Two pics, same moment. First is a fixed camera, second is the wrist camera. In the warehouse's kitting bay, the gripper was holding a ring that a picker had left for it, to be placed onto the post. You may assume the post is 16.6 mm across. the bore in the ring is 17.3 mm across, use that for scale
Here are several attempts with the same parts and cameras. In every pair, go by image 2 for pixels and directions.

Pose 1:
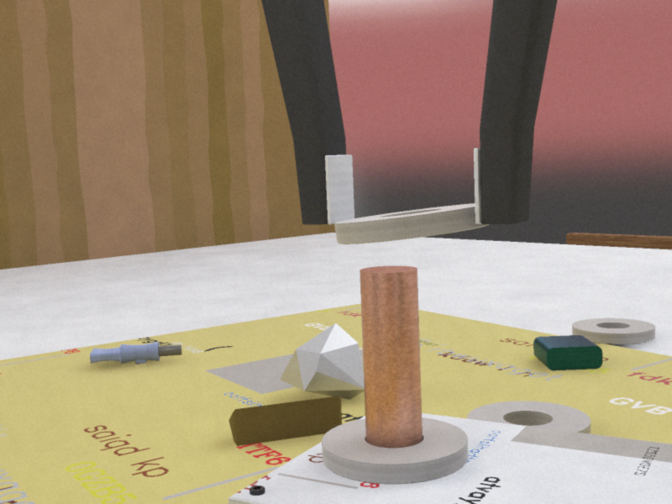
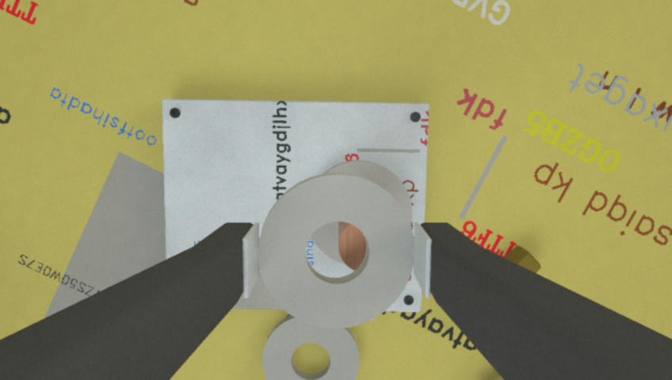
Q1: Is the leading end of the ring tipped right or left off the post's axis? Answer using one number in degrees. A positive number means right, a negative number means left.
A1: -5.5

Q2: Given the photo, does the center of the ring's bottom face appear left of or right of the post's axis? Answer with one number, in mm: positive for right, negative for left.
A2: -9.1

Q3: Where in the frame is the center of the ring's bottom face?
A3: (335, 247)

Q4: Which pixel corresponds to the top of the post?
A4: (365, 246)

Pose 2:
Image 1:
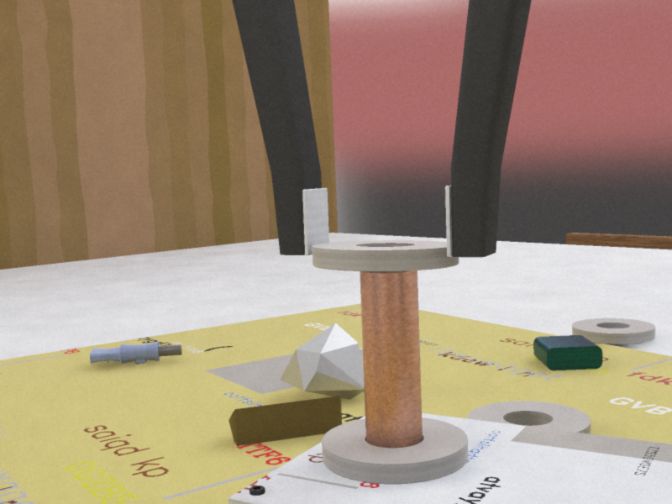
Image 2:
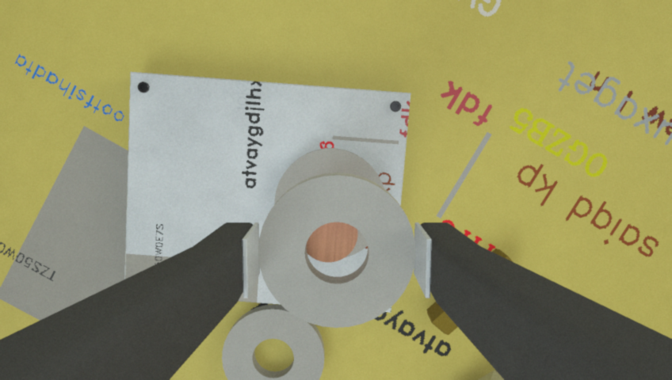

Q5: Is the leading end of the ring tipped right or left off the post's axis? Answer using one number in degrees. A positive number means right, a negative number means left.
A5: 0.5

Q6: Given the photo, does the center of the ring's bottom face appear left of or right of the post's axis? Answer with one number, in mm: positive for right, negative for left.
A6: 2.4

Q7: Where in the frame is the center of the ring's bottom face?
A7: (337, 247)

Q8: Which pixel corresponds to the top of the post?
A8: (328, 233)

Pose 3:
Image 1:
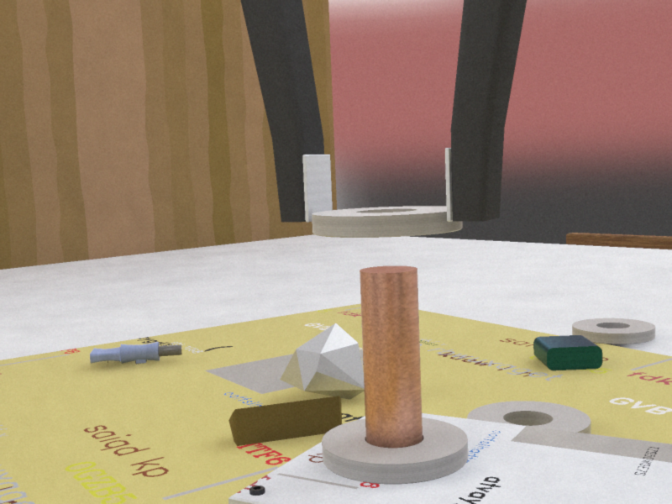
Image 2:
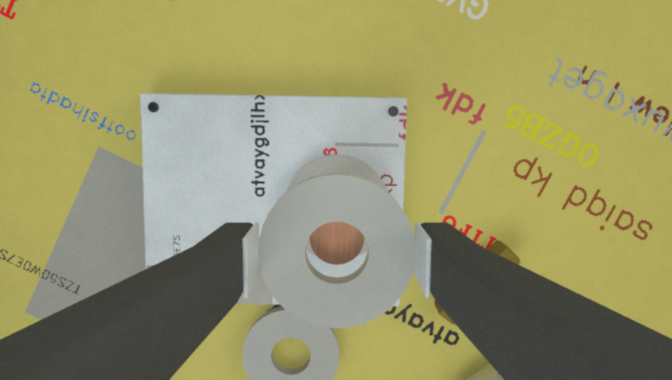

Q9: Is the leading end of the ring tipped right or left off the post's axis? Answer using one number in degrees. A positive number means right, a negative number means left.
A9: 0.0

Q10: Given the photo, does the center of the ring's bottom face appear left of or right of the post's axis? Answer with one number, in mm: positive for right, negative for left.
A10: 0.0

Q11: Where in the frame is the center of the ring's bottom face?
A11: (336, 247)

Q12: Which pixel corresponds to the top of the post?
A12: (336, 238)
